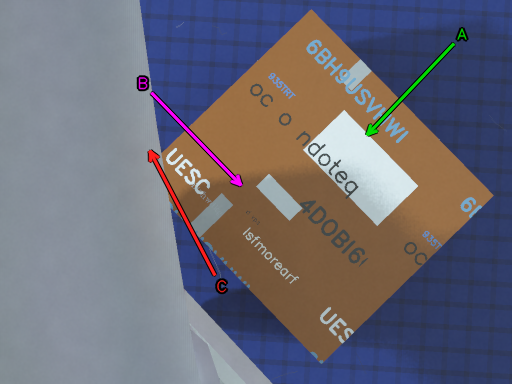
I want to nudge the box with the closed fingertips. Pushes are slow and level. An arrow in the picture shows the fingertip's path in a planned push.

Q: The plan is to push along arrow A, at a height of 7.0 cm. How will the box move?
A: It slides along with almost no turn.
